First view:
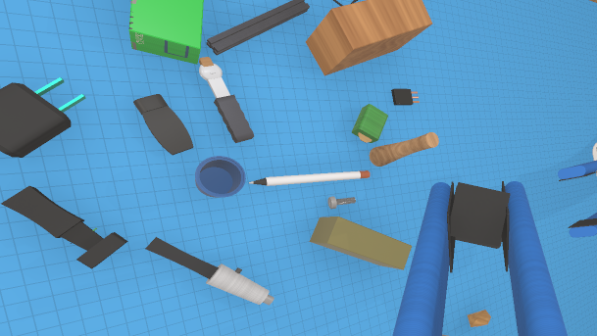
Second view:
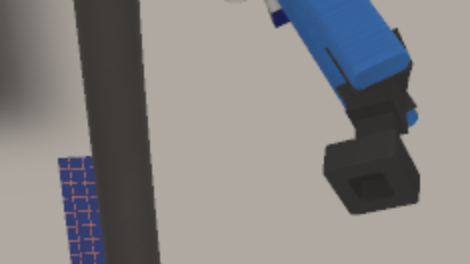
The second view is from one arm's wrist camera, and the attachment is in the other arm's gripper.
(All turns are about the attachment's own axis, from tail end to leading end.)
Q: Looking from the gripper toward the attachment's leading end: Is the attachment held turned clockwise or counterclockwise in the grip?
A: clockwise
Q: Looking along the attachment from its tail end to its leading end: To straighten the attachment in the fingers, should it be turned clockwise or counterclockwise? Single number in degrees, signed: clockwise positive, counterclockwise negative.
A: -13.1
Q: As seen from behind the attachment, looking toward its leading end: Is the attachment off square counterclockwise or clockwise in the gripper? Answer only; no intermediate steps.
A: clockwise
